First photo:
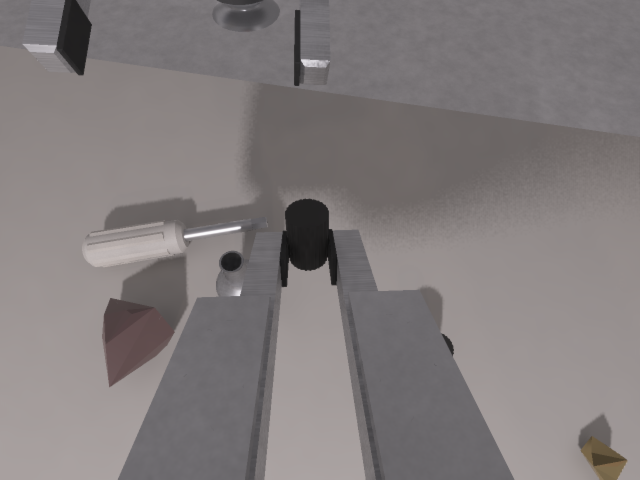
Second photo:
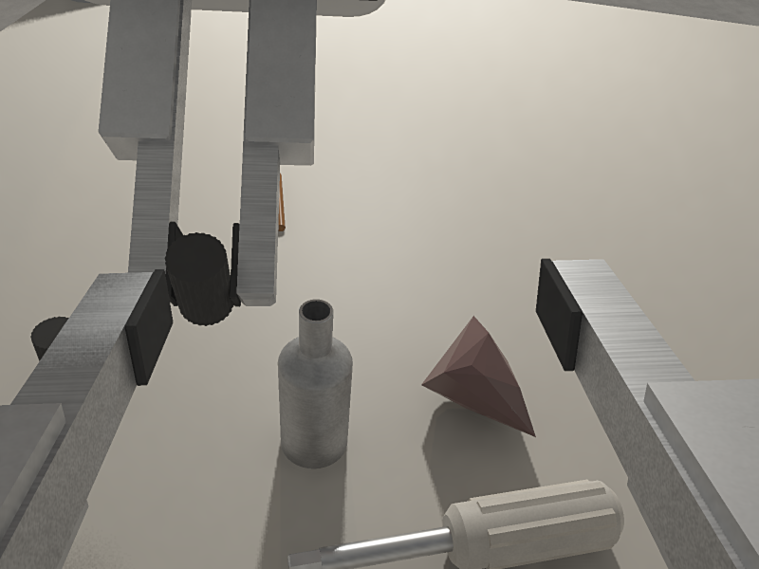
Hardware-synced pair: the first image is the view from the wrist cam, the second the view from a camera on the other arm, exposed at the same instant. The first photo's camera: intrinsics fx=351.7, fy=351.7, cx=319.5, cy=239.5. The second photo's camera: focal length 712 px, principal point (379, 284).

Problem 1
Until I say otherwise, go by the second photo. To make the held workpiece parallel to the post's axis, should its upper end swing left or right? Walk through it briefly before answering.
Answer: Leading end at (206, 302)
20 mm back along its center line: (198, 266)
If it were straight, that would be at (200, 252)
The difference has a component of 1.9 px left
At about 3.57 px/mm, that's 1.9 / 3.57 = 0.5 mm
Its upper end leans asin(0.5 / 20) = 1° that way, so its leading end points right
=> right
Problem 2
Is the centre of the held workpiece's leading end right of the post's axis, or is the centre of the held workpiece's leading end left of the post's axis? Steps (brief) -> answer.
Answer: Leading end at (206, 302), post at (316, 310)
Gap along the axis ≈ 3.3 mm
Pushed straight on, it lands at (207, 309)
Its miss has a component of 108.3 px left
Scale that way ≈ 3.23 px/mm
Offset = 108.3 / 3.23 = 33.5 mm
=> left
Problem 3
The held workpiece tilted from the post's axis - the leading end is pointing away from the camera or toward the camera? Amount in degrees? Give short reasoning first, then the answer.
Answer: Leading end at (206, 302)
20 mm back along its center line: (198, 266)
If it were straight, that would be at (200, 252)
The difference has a component of 11.8 px toward the camera
At about 2.26 px/mm, that's 11.8 / 2.26 = 5.2 mm
Its upper end leans asin(5.2 / 20) = 15° that way, so its leading end points away from the camera
=> 15° away
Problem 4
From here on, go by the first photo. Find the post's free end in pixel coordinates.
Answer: (231, 261)
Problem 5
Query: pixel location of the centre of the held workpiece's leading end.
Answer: (308, 255)
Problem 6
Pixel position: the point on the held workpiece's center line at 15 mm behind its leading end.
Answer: (307, 231)
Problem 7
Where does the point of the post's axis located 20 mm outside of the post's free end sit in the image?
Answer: (220, 239)
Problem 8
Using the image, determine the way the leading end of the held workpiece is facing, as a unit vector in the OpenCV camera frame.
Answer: [0.00, 0.69, 0.72]
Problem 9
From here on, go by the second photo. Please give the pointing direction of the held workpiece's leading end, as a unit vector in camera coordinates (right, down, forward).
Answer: [-0.08, 0.53, 0.84]
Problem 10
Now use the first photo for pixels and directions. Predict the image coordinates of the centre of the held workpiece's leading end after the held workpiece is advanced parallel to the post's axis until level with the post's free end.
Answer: (308, 258)
